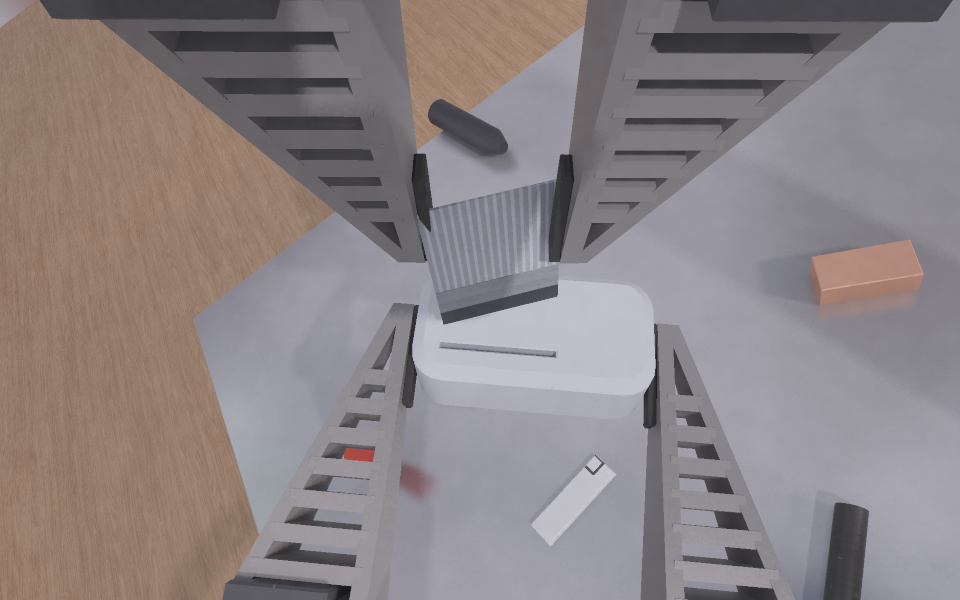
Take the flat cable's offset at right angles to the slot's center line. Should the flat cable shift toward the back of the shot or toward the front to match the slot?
Toward the front
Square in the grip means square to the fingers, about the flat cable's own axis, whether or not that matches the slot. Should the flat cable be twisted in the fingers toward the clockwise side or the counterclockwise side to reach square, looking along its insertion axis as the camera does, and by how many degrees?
the clockwise side, 14 degrees
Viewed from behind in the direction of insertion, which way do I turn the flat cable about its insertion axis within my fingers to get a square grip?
Clockwise
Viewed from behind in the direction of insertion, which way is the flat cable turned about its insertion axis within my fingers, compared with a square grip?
Anticlockwise
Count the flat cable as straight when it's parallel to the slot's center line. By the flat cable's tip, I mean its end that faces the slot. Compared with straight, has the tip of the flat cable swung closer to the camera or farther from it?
closer
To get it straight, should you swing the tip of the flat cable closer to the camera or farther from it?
farther
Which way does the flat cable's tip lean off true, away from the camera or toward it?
Toward
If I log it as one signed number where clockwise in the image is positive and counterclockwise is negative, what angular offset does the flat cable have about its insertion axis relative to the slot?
-19°
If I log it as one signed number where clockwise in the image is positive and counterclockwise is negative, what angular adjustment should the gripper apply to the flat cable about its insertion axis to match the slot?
19°
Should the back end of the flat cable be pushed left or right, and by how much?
Right, 4°
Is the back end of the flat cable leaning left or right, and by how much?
Left, 4°
